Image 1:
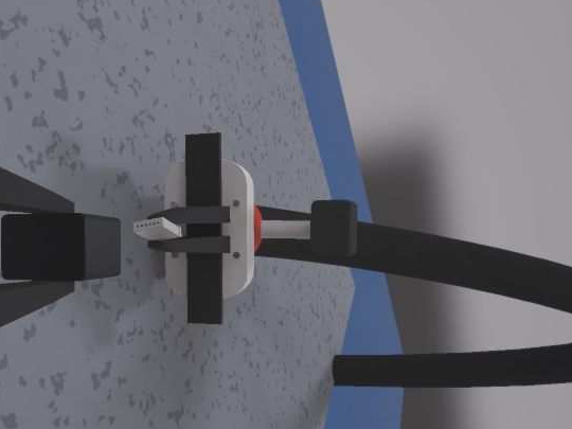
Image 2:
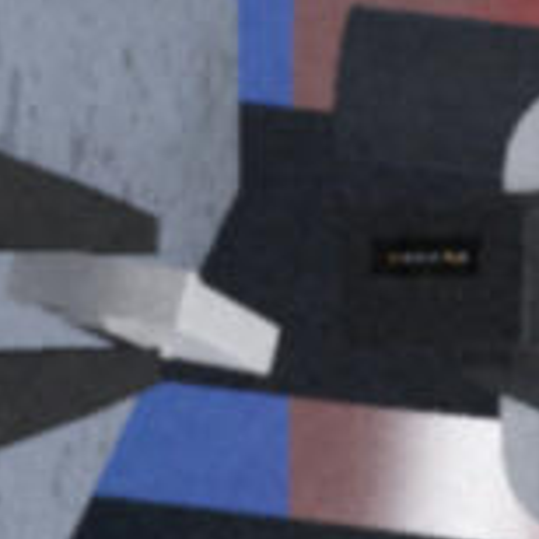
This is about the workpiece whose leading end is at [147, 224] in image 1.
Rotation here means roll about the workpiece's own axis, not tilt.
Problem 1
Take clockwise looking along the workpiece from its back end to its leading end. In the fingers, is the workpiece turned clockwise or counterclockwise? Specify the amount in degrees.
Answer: Clockwise, 9°
